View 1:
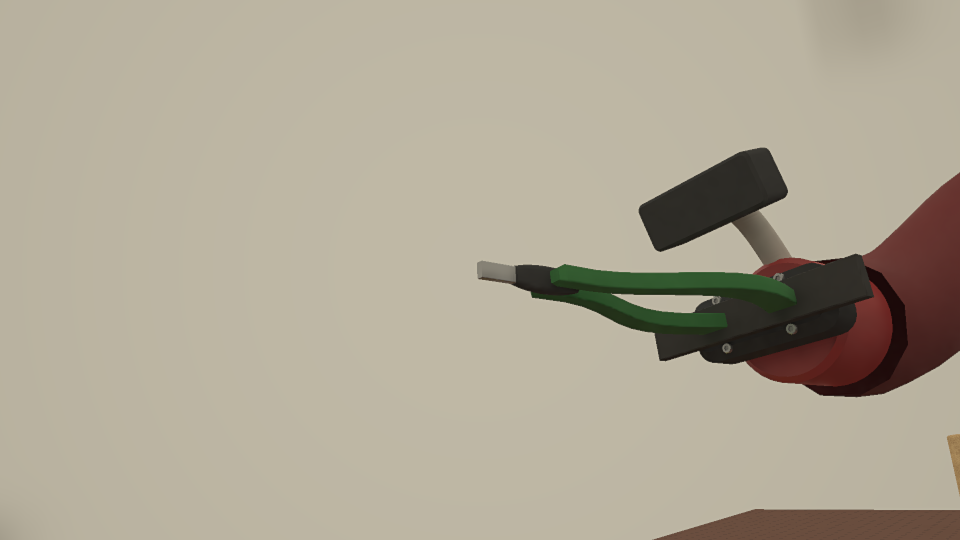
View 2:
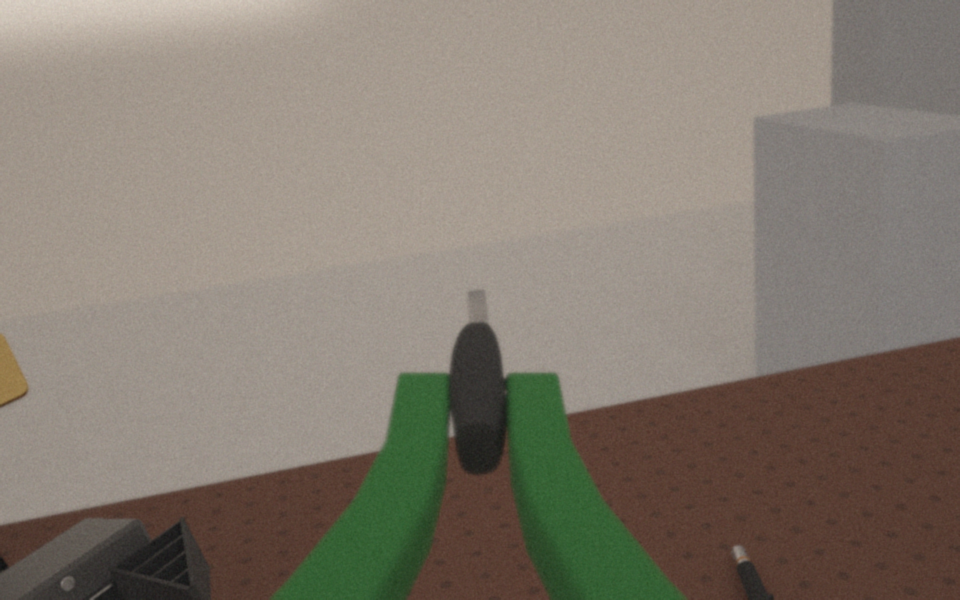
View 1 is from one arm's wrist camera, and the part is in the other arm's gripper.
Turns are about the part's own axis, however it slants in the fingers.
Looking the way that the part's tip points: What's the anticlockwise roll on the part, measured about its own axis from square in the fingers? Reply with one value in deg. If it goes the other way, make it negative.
6

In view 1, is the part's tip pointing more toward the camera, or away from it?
toward

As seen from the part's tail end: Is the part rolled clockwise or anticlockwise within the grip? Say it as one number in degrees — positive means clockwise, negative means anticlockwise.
-6

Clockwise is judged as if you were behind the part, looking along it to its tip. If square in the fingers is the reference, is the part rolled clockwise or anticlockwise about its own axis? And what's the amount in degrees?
6° anticlockwise

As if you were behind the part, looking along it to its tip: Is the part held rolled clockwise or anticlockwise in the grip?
anticlockwise

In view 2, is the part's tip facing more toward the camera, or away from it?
away
